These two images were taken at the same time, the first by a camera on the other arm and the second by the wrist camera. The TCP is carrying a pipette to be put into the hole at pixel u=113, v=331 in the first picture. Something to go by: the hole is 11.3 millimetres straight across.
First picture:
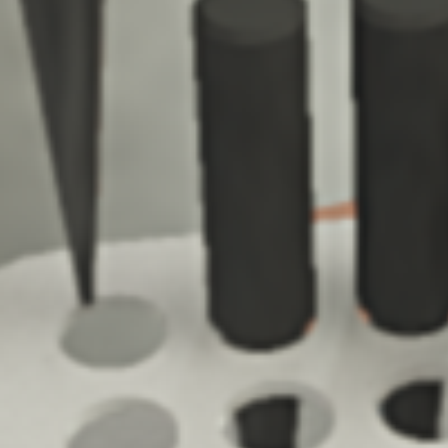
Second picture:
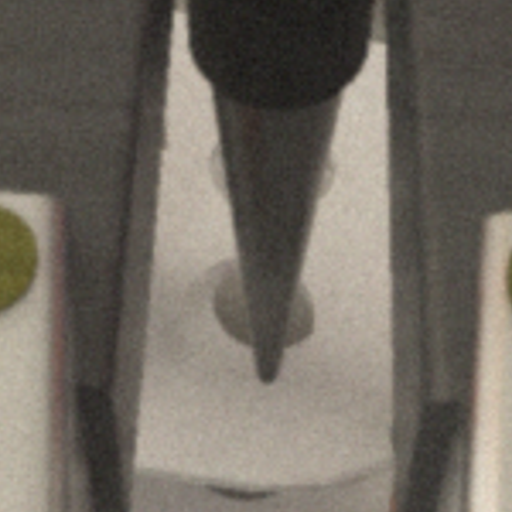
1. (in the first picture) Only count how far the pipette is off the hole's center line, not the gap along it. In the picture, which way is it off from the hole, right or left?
left

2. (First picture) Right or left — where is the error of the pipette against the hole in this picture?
Left
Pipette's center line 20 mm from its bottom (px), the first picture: (74, 146)
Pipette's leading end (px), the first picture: (86, 300)

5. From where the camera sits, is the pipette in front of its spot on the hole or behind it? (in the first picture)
behind

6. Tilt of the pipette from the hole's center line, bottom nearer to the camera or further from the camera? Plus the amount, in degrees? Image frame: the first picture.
0°
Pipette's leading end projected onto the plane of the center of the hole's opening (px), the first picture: (87, 301)
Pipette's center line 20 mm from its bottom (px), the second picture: (272, 243)
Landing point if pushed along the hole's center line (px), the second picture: (267, 374)
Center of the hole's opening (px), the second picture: (247, 316)
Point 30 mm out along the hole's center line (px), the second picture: (250, 104)
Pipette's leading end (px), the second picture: (267, 373)
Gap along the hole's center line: 0.2 mm

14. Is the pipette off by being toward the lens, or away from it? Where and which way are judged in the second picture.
Toward the lens, 5.2 mm.
